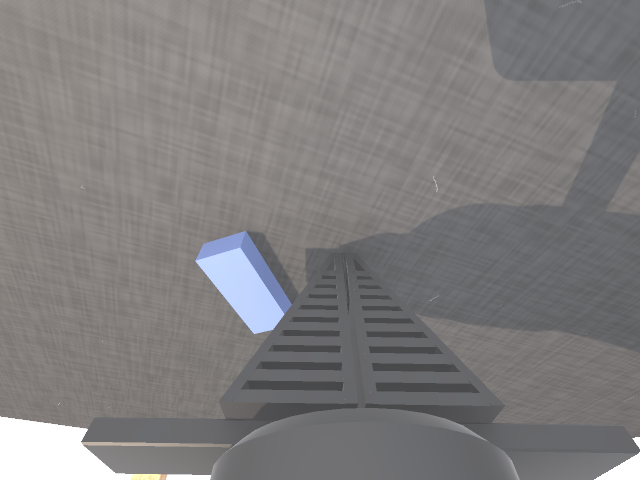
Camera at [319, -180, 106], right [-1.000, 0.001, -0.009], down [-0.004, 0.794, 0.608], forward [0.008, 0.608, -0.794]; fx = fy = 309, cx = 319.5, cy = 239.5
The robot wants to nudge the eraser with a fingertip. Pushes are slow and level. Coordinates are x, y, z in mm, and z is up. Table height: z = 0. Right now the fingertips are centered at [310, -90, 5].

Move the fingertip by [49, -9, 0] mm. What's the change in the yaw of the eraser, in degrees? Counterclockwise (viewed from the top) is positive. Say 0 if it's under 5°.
31
